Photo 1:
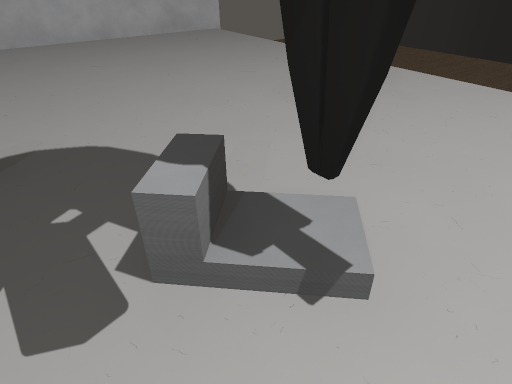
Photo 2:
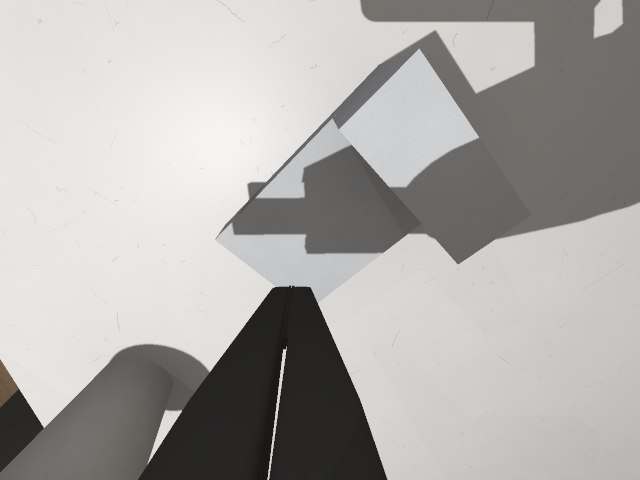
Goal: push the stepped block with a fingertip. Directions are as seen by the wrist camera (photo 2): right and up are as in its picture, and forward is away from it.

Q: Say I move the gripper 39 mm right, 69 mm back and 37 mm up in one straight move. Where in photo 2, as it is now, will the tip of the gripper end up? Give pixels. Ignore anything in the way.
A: [559, 88]

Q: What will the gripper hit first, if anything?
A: Nothing
